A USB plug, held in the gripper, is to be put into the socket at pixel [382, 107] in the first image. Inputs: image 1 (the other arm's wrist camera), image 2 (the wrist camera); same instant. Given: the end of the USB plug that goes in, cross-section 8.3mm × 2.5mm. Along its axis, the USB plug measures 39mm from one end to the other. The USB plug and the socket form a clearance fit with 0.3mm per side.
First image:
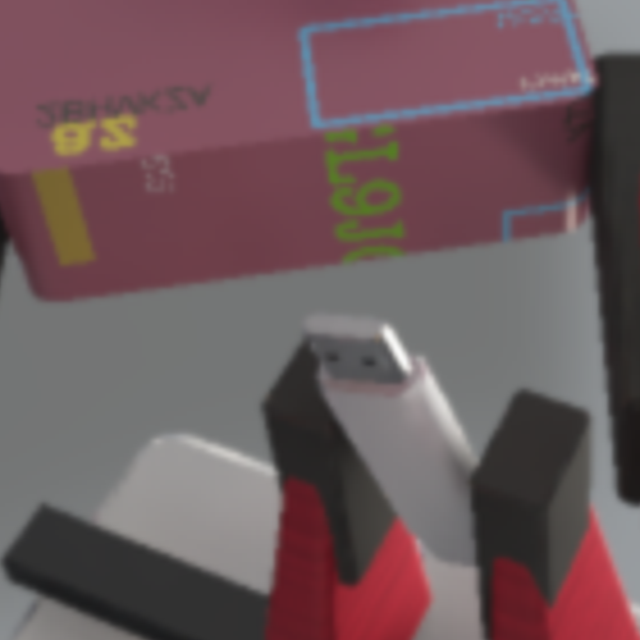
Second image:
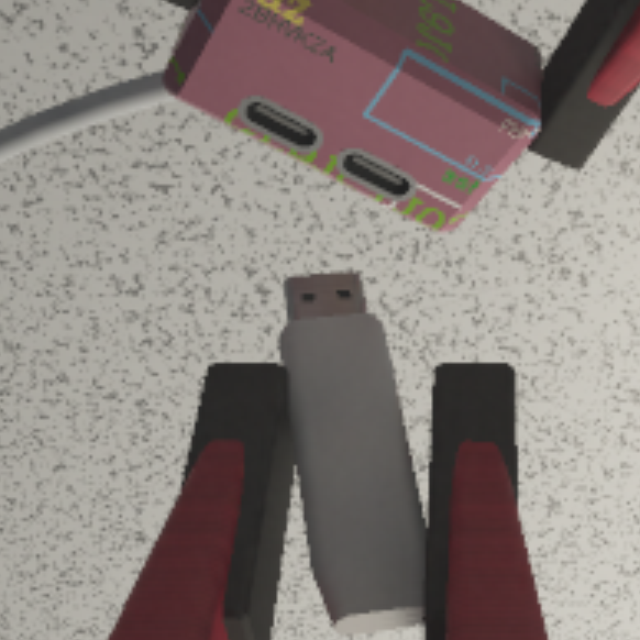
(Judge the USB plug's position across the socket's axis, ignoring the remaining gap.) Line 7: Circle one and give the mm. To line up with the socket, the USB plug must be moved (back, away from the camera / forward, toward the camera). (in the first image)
Back, away from the camera, 3.1 mm
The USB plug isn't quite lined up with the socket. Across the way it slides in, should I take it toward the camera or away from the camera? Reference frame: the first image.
away
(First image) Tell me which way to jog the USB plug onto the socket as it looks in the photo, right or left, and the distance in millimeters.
Right, 5.2 millimeters
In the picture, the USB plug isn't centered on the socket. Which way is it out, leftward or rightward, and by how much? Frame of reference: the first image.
Leftward, 5.2 mm
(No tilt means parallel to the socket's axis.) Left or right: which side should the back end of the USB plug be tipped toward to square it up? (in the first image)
Left
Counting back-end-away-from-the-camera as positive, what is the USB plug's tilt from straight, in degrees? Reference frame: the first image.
-3.5 degrees
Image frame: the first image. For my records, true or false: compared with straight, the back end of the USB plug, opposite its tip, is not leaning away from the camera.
True
